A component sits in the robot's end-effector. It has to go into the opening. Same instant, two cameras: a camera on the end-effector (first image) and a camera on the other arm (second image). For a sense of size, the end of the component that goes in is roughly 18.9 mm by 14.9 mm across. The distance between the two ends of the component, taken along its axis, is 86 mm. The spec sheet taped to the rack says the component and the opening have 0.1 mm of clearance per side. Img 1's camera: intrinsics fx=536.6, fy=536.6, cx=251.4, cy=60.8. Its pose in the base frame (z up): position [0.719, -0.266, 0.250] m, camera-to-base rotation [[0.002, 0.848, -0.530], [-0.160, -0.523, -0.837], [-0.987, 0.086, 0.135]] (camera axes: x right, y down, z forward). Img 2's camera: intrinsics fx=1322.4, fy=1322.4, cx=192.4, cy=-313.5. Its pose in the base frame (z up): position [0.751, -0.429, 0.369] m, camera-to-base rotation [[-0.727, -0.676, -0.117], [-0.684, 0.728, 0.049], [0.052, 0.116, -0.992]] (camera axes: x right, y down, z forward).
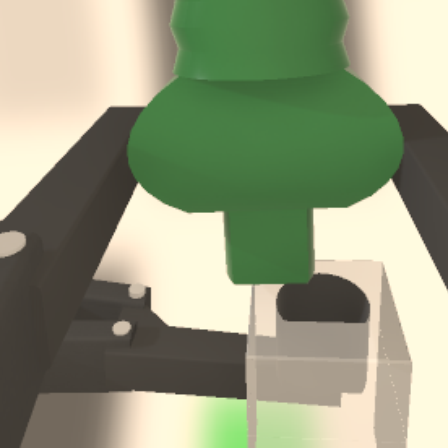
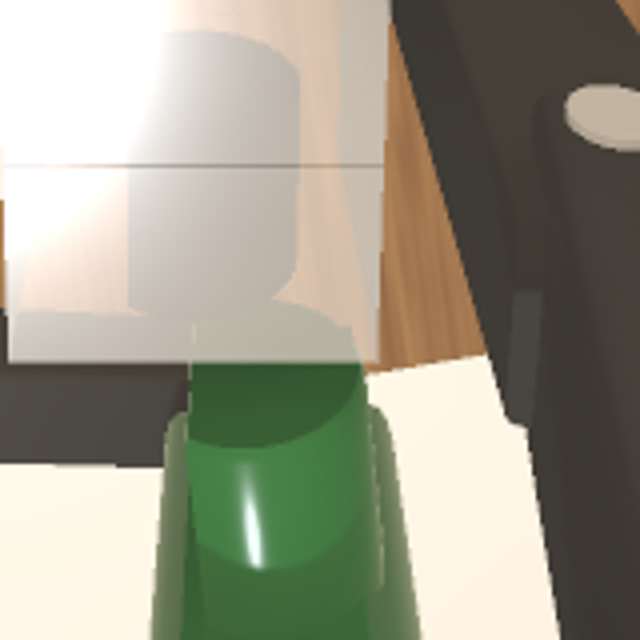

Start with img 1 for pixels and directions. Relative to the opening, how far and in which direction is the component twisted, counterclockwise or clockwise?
It's twisted 2° counterclockwise.
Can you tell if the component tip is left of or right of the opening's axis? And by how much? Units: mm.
11 mm left
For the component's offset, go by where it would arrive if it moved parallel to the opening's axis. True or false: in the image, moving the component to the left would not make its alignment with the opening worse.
False
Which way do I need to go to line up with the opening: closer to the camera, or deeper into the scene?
Closer to the camera.
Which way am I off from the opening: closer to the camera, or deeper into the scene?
Deeper into the scene.
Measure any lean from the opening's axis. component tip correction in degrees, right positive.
-2
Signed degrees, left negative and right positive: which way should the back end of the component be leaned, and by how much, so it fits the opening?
+2°
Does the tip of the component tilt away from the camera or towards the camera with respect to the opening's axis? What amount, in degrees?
6 deg towards
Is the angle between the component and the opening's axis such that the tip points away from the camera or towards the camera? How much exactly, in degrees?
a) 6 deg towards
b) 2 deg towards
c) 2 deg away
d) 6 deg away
a
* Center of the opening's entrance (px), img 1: (322, 302)
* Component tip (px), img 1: (270, 270)
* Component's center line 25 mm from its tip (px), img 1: (265, 158)
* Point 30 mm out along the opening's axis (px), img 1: (325, 168)
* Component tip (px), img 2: (252, 368)
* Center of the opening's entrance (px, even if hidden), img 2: (192, 249)
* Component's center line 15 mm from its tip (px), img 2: (269, 523)
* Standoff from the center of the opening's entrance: 4 mm
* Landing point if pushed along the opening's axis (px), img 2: (252, 330)
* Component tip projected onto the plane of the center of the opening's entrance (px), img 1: (270, 285)
